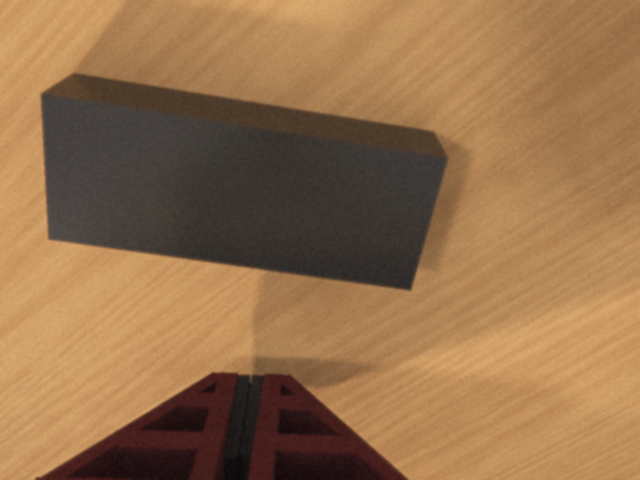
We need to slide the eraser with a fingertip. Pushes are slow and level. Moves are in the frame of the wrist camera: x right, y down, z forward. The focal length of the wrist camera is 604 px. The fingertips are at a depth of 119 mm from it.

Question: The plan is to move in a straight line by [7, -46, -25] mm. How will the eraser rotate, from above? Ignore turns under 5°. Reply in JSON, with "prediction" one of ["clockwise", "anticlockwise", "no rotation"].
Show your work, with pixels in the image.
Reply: The push goes from [252, 408] to [278, 154].
In the image, it goes mostly up.
The center of mass is at [245, 184]. Projected to the push's height, it's at [244, 188].
The push's line passes right of the center of mass.
Pushing up, right of the center of mass, turns it counterclockwise.
Answer: {"prediction": "anticlockwise"}
